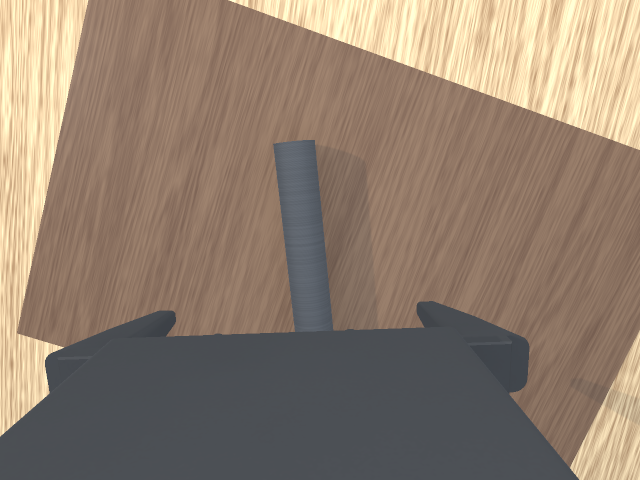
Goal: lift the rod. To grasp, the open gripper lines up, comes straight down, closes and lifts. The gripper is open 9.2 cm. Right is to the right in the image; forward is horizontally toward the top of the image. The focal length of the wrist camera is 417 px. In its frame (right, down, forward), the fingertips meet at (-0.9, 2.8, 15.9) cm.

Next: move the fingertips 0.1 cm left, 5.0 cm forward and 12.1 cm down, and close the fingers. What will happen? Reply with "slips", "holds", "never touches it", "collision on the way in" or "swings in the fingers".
holds

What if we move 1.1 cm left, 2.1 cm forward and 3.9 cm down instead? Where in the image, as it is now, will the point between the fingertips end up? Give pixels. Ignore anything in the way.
(276, 239)

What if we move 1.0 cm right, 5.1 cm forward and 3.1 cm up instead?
(323, 181)

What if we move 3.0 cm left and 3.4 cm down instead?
(235, 286)
